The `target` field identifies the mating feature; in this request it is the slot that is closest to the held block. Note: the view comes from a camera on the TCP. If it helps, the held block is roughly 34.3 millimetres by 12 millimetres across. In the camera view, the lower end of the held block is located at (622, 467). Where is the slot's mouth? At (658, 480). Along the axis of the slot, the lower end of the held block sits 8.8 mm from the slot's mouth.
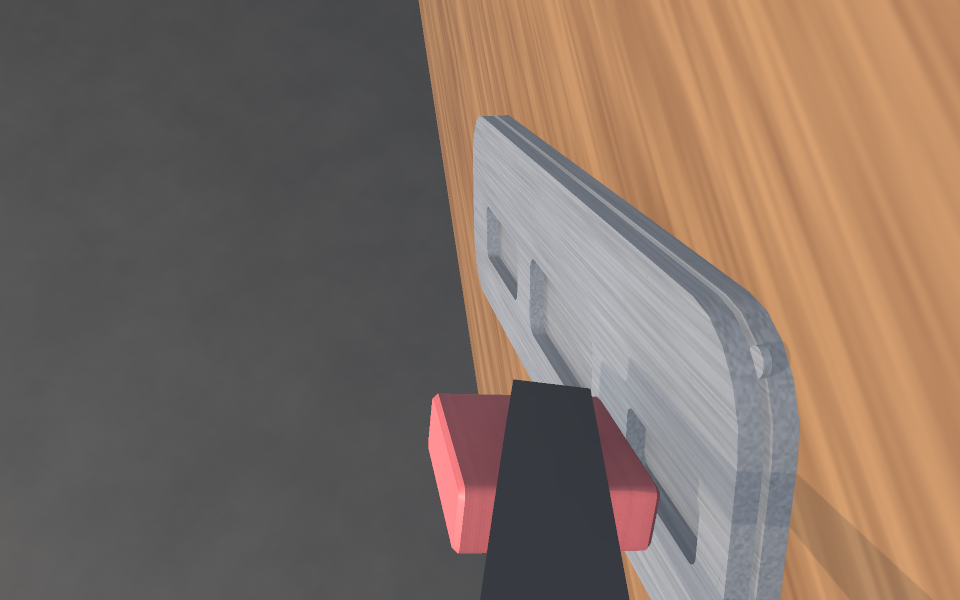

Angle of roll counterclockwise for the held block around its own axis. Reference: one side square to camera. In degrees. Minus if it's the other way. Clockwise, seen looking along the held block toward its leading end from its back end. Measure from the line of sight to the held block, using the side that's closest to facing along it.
-30
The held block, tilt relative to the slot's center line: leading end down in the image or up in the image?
down
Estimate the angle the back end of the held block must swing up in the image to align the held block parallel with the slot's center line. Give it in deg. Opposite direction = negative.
-6
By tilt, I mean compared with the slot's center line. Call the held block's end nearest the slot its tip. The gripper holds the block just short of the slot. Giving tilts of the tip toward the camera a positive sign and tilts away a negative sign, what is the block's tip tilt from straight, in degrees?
-3°
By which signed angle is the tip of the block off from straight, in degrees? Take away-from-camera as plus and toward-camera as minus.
+3°
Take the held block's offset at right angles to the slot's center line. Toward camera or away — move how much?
7.8 mm away from the camera.
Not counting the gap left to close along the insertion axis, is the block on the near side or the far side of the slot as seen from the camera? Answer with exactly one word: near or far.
near
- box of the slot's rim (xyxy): [624, 403, 700, 571]
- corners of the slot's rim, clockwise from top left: (627, 403), (700, 502), (694, 571), (624, 462)
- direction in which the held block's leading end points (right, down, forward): [0.98, 0.04, 0.19]
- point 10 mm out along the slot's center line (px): (606, 486)
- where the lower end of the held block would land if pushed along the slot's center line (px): (670, 461)
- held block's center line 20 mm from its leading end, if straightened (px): (511, 479)
